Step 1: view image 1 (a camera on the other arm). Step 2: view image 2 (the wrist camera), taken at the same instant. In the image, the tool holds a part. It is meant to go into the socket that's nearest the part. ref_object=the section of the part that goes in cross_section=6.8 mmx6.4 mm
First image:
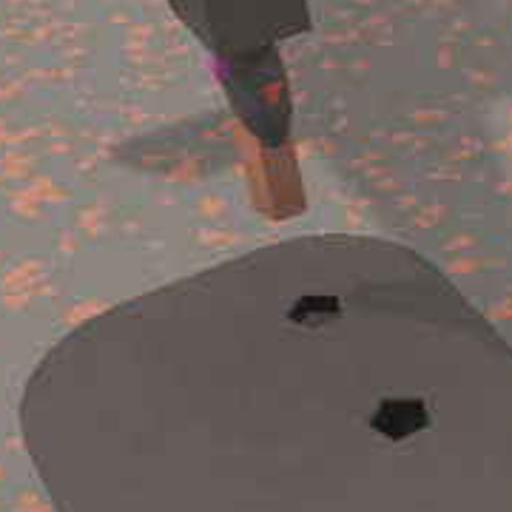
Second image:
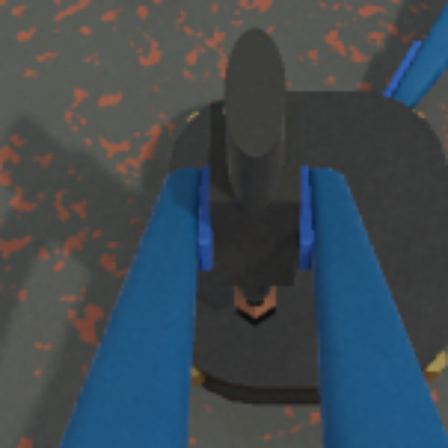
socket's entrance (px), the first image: [315, 308]
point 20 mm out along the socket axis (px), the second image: [255, 267]
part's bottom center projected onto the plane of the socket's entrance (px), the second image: [255, 324]
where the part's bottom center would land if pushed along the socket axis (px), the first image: [303, 293]
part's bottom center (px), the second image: [255, 299]
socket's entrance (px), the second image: [255, 306]
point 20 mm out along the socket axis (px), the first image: [286, 181]
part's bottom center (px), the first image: [283, 205]
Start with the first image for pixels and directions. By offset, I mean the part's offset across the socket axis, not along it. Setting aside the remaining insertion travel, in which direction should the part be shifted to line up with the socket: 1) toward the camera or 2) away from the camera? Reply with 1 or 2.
1
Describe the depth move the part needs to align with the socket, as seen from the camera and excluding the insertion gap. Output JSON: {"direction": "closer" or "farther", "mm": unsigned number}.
{"direction": "closer", "mm": 3.5}
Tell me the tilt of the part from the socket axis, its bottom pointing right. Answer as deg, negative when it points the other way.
0
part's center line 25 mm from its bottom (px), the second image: [255, 243]
